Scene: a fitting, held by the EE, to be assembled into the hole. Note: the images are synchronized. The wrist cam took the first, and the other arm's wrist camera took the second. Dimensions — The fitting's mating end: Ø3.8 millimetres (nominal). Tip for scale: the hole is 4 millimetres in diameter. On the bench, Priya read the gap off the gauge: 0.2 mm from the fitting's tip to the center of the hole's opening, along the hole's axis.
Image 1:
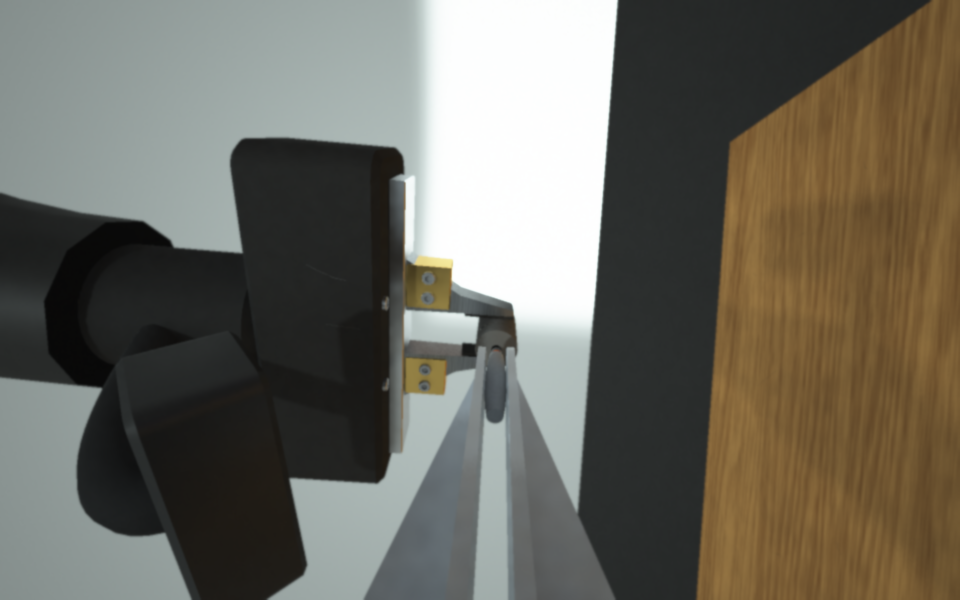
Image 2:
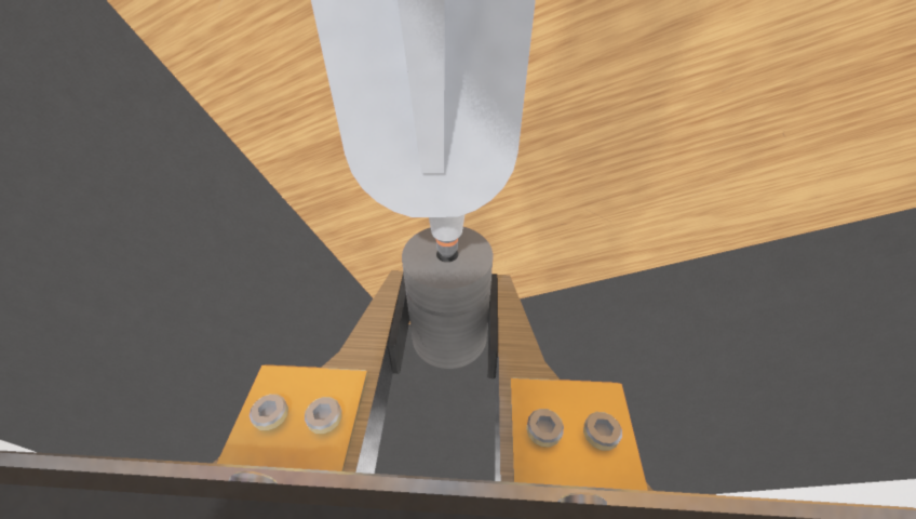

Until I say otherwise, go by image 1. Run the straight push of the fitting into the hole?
Yes. It's lined up and straight, so push it straight in.
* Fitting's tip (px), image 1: [496, 349]
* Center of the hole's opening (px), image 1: [496, 349]
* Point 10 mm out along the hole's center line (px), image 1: [496, 363]
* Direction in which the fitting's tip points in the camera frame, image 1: [0.05, -0.38, 0.92]
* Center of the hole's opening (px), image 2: [447, 254]
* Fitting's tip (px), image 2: [447, 253]
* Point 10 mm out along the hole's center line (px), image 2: [446, 210]
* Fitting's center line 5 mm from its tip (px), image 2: [446, 232]
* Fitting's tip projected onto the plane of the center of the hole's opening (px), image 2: [447, 254]
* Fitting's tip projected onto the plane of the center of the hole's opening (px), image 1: [496, 349]
